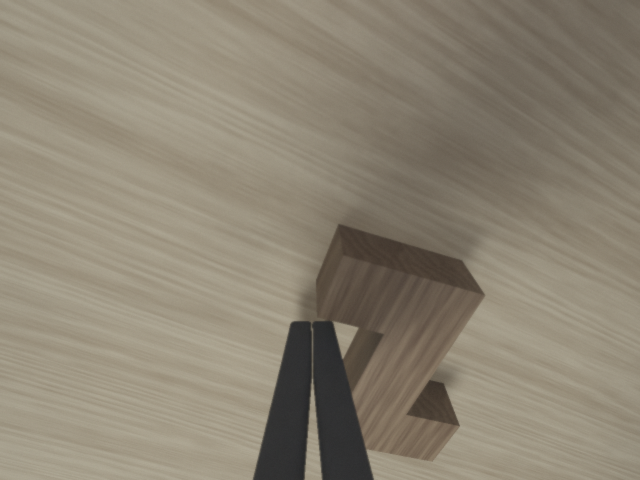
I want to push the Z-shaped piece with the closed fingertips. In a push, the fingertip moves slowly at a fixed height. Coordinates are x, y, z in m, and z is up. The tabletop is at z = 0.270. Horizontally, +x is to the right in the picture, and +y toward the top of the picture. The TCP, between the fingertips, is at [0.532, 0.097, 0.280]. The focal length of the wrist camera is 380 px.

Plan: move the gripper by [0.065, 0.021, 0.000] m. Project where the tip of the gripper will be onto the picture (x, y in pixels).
[488, 289]

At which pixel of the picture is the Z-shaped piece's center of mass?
[390, 355]

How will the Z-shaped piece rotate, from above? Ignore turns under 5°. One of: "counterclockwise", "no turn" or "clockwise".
clockwise

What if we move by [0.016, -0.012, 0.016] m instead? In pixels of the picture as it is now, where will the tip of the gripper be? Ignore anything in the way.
[354, 388]
